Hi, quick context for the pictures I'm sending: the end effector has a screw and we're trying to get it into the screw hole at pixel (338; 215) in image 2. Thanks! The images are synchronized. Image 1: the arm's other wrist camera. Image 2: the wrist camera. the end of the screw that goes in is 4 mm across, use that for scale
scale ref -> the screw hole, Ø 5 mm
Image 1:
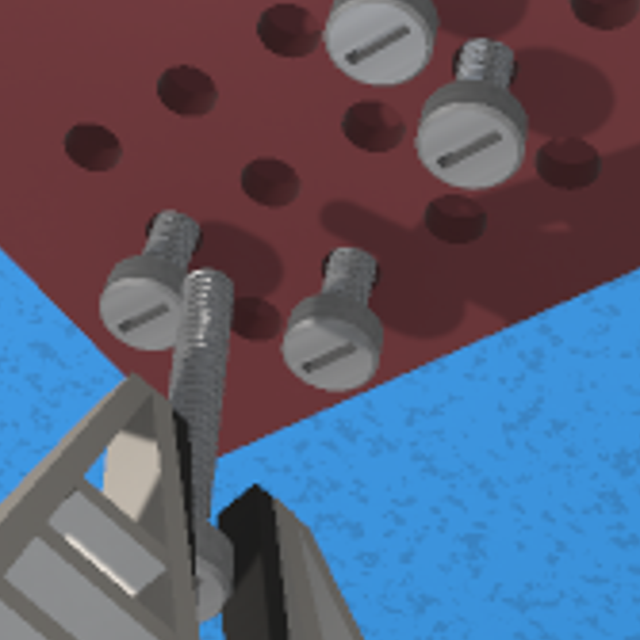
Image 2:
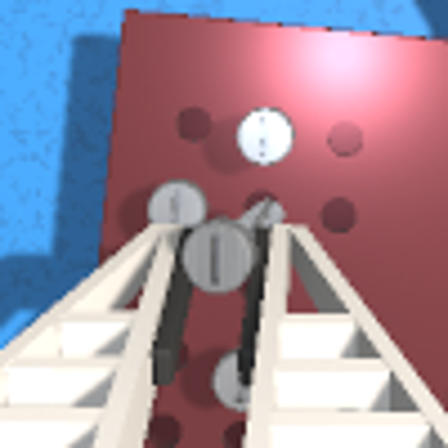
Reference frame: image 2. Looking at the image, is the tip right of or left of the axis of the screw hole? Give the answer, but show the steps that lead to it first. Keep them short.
Tip at [269, 214], screw hole at [338, 215]
Gap along the axis ≈ 14.6 mm
Pushed straight in, it lands at [275, 201]
Its miss has a component of 63.2 px left
Scale that way ≈ 7.2 px/mm
Offset = 63.2 / 7.2 = 8.8 mm
Answer: left
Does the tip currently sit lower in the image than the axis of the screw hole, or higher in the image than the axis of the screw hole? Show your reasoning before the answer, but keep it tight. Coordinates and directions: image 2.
Tip at [269, 214], screw hole at [338, 215]
Gap along the axis ≈ 14.6 mm
Pushed straight in, it lands at [275, 201]
Its miss has a component of 14.1 px up in the image
Scale that way ≈ 7.25 px/mm
Offset = 14.1 / 7.25 = 1.9 mm
Answer: higher
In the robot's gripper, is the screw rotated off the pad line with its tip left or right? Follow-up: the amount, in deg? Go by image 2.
right, 8°
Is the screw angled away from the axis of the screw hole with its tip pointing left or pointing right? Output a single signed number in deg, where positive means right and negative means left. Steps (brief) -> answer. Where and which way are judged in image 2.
Tip at [269, 214]
20 mm back along its center line: [234, 243]
If it were straight, that would be at [259, 237]
The difference has a component of 25.4 px left
At about 8.93 px/mm, that's 25.4 / 8.93 = 2.8 mm
Its tail end leans asin(2.8 / 20) = 8° that way, so its tip points right
Answer: +8
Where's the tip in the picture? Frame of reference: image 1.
[208, 285]
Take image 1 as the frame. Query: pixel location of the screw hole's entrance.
[187, 91]
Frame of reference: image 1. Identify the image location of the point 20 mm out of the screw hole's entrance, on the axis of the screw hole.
[126, 243]
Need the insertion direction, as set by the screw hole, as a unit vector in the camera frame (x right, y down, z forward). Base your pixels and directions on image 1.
[0.29, -0.54, 0.79]
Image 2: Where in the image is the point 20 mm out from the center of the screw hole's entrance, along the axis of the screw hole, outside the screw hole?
[338, 236]
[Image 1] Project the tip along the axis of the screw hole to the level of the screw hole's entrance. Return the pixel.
[246, 173]
